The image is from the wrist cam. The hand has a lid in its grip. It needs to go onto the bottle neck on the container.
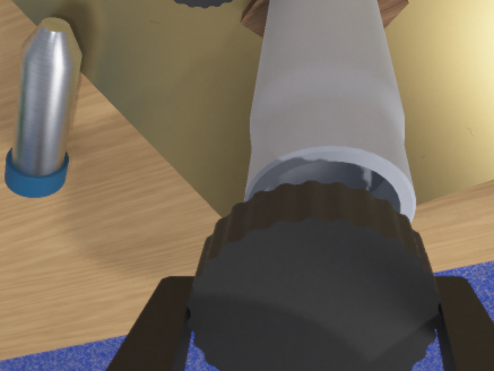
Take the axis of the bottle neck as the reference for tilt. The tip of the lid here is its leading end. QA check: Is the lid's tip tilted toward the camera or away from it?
The tip is tilted 12° away from the camera.
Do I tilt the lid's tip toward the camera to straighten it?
Yes.
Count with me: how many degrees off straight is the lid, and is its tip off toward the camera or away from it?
12 degrees, away from the camera.
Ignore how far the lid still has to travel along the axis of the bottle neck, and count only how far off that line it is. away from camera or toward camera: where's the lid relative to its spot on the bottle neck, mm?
away from camera, 2.2 mm
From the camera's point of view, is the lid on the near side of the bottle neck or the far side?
The far side.
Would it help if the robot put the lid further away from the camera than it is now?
No
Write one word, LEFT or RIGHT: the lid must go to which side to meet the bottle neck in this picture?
RIGHT
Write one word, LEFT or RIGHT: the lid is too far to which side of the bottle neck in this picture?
LEFT
